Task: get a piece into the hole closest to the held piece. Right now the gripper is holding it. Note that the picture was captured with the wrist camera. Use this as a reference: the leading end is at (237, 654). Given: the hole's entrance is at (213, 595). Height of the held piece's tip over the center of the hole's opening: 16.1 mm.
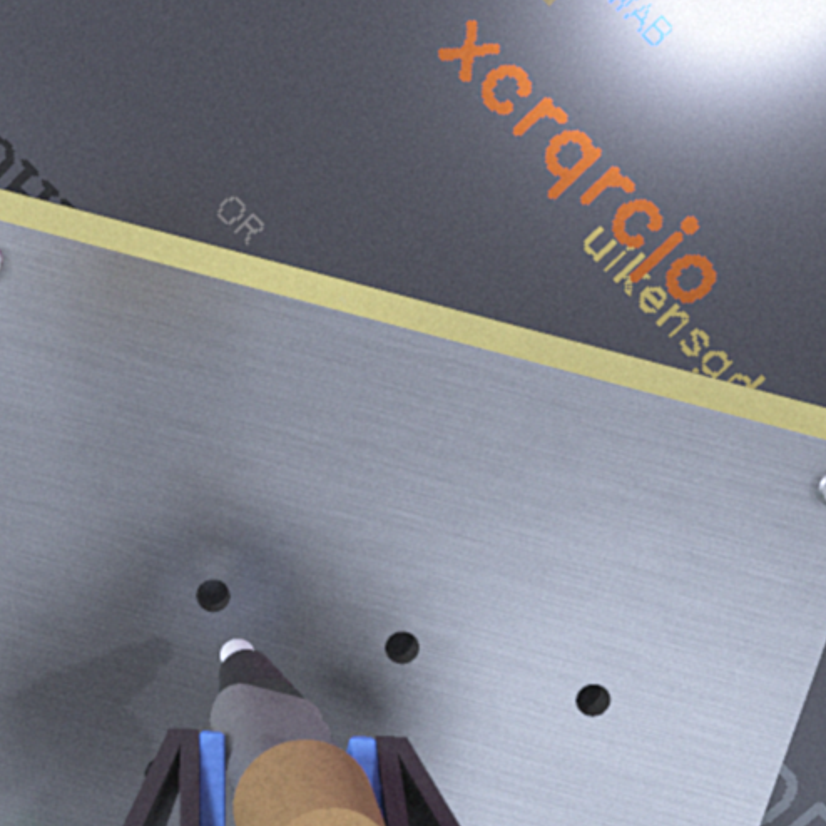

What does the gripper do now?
Swing the piece's back end 4° left, pivoting on its leading end. Shift the piece 1 mm left and 3 mm to the near side. Then slide it straight in.
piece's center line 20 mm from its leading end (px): (266, 720)
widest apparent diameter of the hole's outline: 35 px
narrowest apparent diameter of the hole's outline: 33 px
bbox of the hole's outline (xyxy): [196, 579, 230, 612]
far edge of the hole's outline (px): (217, 612)
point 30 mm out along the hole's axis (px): (229, 671)
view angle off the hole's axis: 16°
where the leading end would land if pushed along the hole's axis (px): (227, 615)
